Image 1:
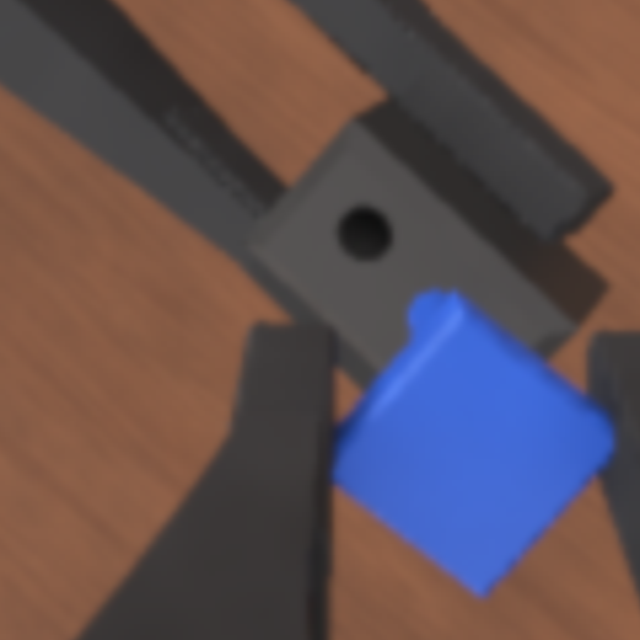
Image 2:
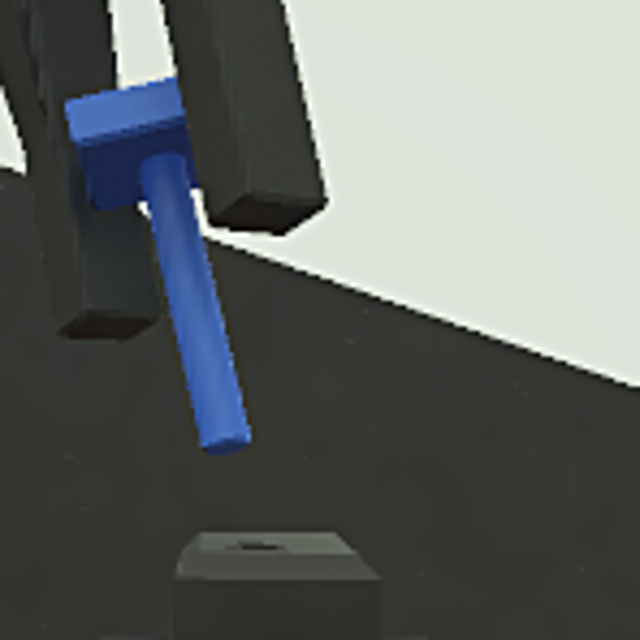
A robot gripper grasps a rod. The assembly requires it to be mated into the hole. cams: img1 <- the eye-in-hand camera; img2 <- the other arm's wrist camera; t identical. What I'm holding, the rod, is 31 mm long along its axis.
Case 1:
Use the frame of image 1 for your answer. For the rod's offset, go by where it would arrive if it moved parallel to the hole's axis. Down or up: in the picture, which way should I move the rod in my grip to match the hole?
up
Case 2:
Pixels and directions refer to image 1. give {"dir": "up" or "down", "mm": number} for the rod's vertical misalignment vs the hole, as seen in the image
{"dir": "down", "mm": 4.2}
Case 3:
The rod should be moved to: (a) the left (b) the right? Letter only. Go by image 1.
a
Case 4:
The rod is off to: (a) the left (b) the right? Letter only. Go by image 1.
b
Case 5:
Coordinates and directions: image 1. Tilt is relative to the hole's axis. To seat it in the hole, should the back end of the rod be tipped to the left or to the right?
left
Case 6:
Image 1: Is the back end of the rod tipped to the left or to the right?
right
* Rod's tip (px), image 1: (434, 315)
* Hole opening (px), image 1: (364, 234)
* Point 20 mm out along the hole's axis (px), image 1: (280, 296)
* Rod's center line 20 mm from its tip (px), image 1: (456, 397)
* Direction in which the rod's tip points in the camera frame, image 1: [-0.05, -0.21, 0.98]
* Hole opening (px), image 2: (255, 546)
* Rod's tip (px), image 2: (227, 448)
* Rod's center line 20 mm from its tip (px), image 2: (178, 235)
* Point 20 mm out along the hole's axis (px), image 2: (258, 294)
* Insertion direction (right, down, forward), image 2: [-0.01, 1.00, 0.09]
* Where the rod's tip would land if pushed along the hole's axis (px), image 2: (226, 538)
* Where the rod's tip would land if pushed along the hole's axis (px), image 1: (460, 290)
